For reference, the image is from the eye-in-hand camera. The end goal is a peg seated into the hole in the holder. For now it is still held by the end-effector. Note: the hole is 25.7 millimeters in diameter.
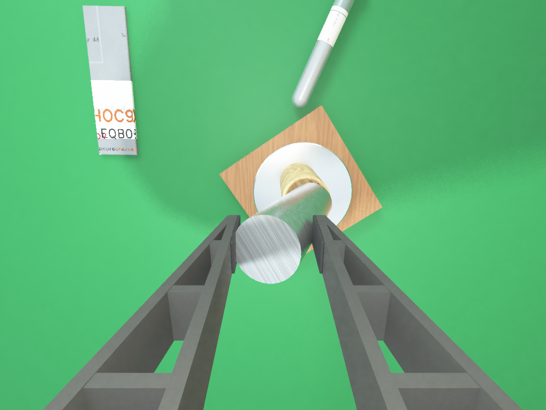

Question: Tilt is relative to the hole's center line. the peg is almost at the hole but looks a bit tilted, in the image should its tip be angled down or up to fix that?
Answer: its tip should be angled up.
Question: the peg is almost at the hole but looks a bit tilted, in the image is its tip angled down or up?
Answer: its tip is angled down.
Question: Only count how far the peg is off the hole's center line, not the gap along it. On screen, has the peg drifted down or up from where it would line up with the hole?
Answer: Up
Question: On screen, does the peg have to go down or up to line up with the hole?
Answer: Down
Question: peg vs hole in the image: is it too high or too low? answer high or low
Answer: high
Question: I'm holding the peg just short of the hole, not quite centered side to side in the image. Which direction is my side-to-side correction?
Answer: Leftward.
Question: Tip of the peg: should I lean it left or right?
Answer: Left.
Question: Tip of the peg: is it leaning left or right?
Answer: Right.
